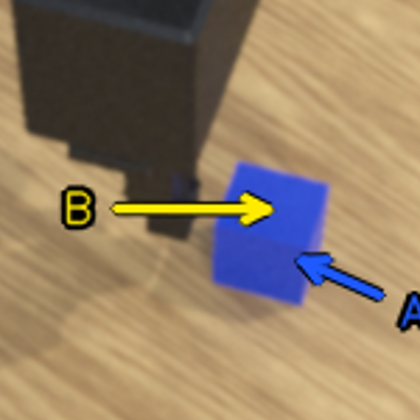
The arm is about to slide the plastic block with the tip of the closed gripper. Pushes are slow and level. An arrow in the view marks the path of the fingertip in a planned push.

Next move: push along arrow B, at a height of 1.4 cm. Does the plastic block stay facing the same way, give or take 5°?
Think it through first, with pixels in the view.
The push goes from (116, 208) to (267, 209).
In the view, it goes mostly right.
The center of mass is at (270, 234). Projected to the push's height, it's at (269, 242).
The push's line passes above the center of mass.
Pushing right, above the center of mass, turns it clockwise.
Answer: No
